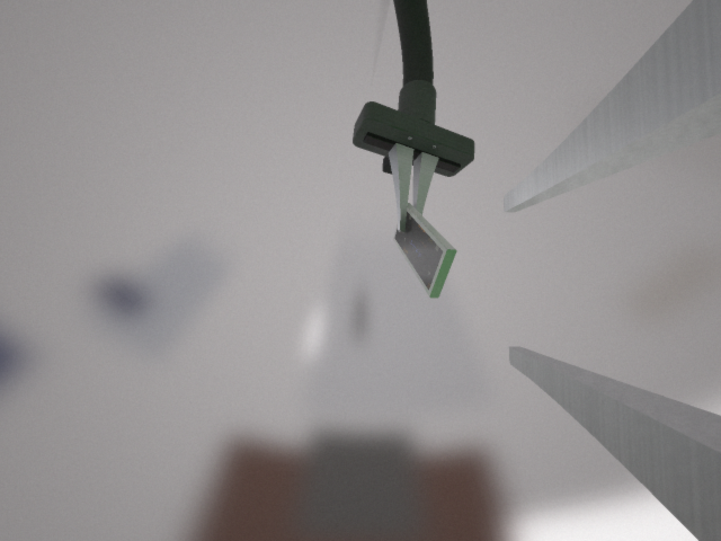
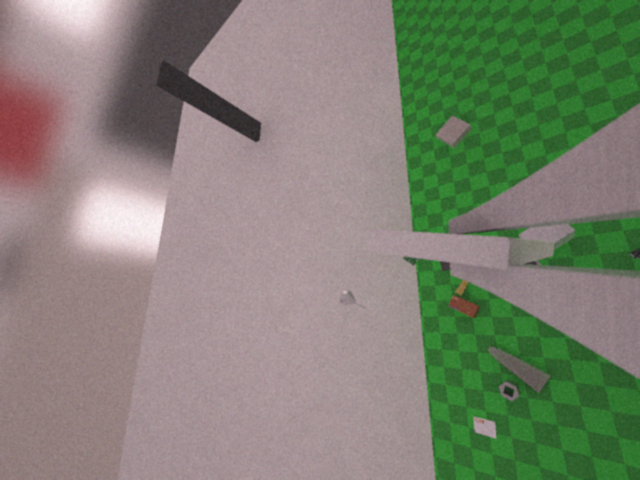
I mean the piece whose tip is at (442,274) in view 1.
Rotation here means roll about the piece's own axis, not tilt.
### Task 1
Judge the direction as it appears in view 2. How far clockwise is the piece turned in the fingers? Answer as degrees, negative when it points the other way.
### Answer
+7
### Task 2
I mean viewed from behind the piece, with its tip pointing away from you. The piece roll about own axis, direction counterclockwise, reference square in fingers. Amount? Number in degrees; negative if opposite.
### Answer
-7
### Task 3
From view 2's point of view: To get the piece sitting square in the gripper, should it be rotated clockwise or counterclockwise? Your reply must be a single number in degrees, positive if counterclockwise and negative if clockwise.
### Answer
+7
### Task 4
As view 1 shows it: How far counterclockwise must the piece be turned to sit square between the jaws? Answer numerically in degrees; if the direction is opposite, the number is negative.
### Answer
-7
